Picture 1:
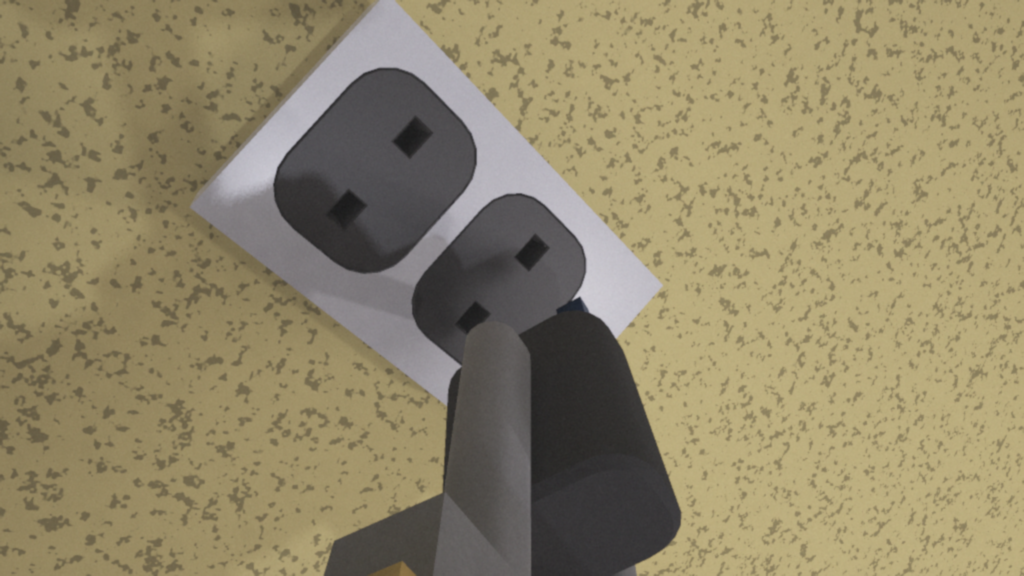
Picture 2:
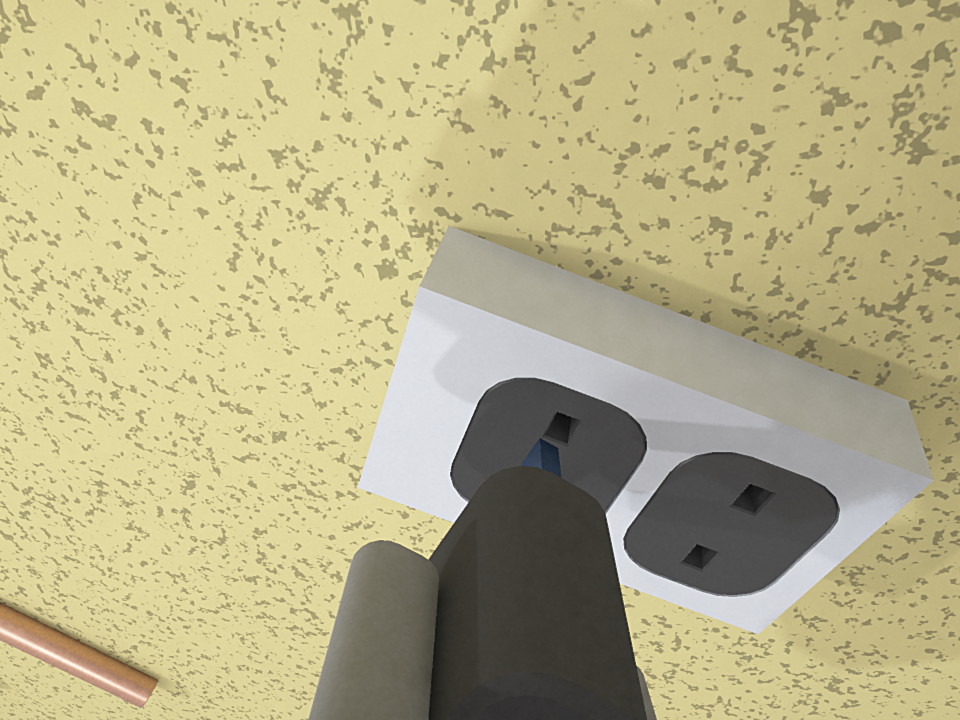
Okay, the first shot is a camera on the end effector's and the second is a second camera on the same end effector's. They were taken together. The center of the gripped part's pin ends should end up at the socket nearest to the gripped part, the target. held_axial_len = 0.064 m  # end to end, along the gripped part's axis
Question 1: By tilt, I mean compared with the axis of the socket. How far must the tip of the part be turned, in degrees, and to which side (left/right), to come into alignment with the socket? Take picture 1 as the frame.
16 degrees, left

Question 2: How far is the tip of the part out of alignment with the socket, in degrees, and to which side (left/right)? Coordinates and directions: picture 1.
16 degrees, right

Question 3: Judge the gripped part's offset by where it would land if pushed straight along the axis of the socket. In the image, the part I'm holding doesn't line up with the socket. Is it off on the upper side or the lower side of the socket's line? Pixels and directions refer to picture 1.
lower

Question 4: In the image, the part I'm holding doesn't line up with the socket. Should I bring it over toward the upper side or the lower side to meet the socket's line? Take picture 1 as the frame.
upper

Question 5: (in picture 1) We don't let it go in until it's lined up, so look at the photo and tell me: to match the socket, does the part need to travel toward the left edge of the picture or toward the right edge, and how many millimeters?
Toward the left edge, 1.8 mm

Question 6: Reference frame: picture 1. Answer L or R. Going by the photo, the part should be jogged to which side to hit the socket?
L

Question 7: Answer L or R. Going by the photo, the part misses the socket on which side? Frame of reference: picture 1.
R

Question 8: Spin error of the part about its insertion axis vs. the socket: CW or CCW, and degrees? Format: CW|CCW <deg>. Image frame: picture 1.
CW 12

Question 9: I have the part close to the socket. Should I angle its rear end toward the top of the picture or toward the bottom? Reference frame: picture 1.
Top

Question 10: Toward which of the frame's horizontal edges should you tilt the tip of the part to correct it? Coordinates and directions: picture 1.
Toward the bottom edge
